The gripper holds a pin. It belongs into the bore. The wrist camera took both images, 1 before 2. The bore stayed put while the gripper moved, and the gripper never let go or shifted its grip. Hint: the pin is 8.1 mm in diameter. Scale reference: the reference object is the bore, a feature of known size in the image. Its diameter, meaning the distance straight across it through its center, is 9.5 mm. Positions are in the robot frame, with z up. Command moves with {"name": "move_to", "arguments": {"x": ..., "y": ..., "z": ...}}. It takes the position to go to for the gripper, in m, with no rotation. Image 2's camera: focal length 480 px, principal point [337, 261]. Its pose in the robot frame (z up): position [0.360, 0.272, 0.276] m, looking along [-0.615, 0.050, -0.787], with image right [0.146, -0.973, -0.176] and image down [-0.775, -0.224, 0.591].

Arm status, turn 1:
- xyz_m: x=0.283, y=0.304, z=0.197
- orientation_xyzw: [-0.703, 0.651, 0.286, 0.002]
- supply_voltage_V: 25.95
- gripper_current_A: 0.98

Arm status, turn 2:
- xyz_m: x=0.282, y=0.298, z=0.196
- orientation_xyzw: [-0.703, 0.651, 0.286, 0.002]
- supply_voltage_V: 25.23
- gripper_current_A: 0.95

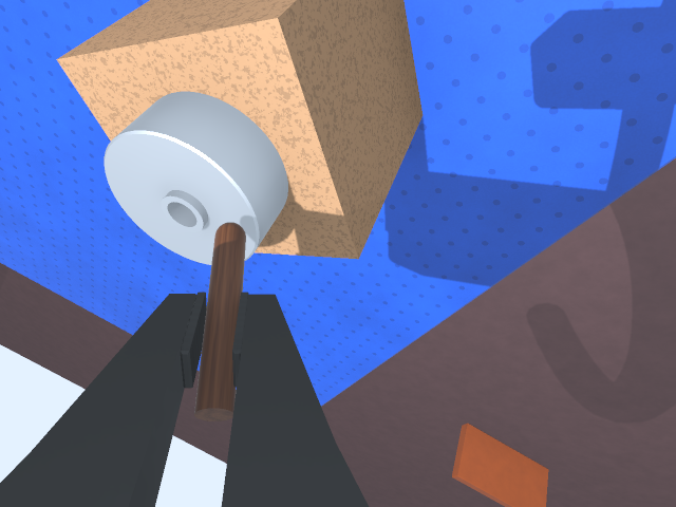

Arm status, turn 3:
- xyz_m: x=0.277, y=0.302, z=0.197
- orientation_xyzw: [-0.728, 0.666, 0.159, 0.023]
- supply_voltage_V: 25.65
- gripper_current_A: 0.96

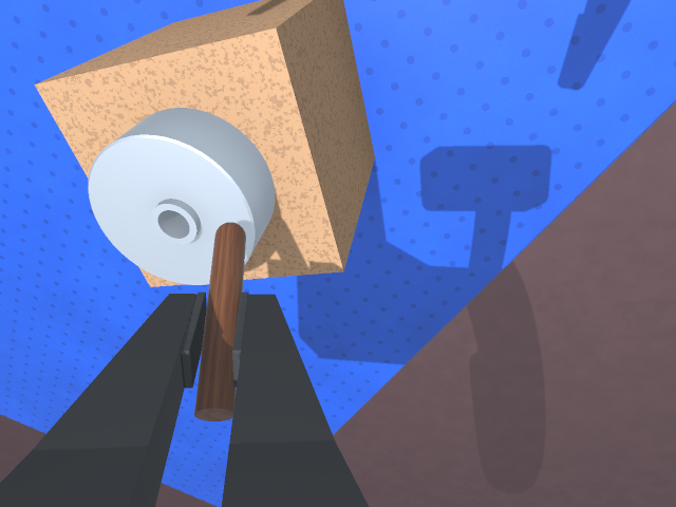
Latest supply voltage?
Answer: 25.65 V
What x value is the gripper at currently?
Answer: 0.277 m
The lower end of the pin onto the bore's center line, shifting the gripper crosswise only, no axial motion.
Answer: {"name": "move_to", "arguments": {"x": 0.270, "y": 0.320, "z": 0.197}}
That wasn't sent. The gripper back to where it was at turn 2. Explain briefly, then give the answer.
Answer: Now at x=0.277, y=0.302, z=0.197
Move by x=0.005, y=-0.004, z=-0.001
x: 0.277 + 0.005 = 0.282
y: 0.302 - 0.004 = 0.298
z: 0.197 - 0.001 = 0.196
Answer: {"name": "move_to", "arguments": {"x": 0.282, "y": 0.298, "z": 0.196}}
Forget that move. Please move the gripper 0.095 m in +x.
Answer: {"name": "move_to", "arguments": {"x": 0.372, "y": 0.302, "z": 0.197}}
